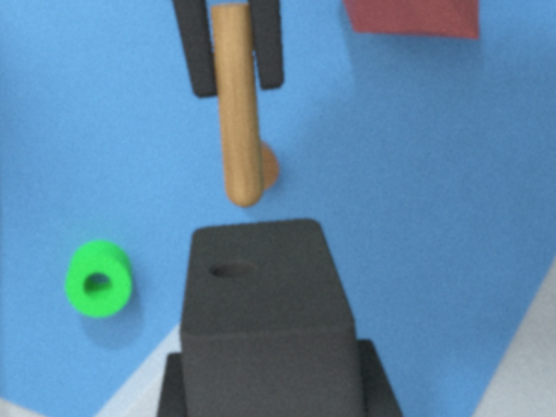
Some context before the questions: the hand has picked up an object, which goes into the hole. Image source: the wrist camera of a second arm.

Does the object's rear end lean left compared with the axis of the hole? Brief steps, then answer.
Tip at [245, 206]
30 mm back along its center line: [231, 18]
If it were straight, that would be at [225, 18]
The difference has a component of 5.7 px right
At about 6.41 px/mm, that's 5.7 / 6.41 = 0.9 mm
Its rear end leans asin(0.9 / 30) = 2° that way, so its tip points left
Answer: No

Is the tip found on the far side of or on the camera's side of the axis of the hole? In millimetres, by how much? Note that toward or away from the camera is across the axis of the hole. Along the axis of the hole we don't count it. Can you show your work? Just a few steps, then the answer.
Tip at [245, 206], hole at [232, 268]
Gap along the axis ≈ 8.8 mm
Pushed straight in, it lands at [251, 260]
Its miss has a component of 5.5 px away from the camera
Scale that way ≈ 2.43 px/mm
Offset = 5.5 / 2.43 = 2.3 mm
Answer: Far side, 2.3 mm

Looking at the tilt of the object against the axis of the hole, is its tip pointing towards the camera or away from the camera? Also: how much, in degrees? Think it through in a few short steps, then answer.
If it were straight, the object would be seen about 73° from end-on
It's seen about 70° from end-on
Its rear end leans 73 - 70 = 3° towards the camera, so its tip points away from the camera
Answer: Away, 3°
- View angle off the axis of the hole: 69°
